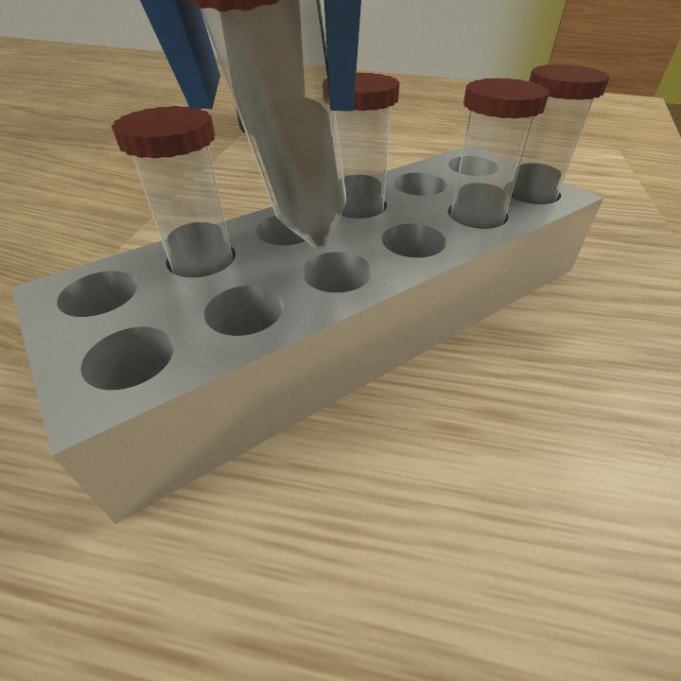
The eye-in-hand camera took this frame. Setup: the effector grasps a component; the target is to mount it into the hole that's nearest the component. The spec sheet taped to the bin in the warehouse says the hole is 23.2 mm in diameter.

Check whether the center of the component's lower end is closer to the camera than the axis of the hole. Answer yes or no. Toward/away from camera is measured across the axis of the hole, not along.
No
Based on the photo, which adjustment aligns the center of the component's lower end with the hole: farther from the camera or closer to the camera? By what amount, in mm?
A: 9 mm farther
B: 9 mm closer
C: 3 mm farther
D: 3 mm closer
D
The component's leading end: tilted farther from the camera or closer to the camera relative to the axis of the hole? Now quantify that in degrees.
Farther, 21 degrees
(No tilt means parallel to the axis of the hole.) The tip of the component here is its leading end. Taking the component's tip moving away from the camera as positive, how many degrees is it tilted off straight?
21°
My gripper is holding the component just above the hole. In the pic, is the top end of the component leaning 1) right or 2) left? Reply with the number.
2
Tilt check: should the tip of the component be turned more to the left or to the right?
left
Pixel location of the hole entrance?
x=337, y=271
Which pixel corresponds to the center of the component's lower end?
x=319, y=242
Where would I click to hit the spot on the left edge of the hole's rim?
x=302, y=272
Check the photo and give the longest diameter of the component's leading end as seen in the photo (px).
16 px
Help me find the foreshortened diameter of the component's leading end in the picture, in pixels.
13 px
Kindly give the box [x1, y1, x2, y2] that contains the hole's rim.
[302, 251, 372, 292]
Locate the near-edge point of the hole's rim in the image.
x=338, y=292
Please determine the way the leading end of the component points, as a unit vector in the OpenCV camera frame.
[0.10, 0.40, 0.91]
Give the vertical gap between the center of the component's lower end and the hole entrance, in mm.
9 mm
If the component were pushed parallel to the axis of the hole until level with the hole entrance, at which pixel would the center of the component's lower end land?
x=321, y=265
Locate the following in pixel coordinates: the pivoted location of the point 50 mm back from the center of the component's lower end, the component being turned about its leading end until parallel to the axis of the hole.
x=310, y=55
